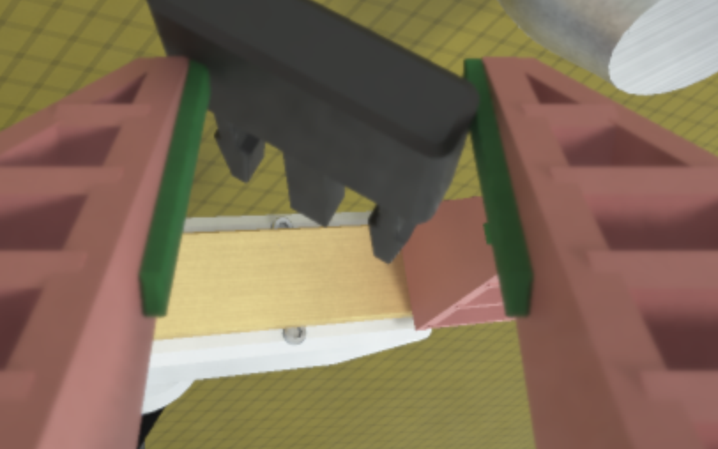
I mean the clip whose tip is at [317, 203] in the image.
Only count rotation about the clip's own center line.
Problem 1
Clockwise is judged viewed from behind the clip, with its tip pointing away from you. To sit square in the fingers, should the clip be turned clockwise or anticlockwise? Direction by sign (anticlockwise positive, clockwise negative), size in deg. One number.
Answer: 30
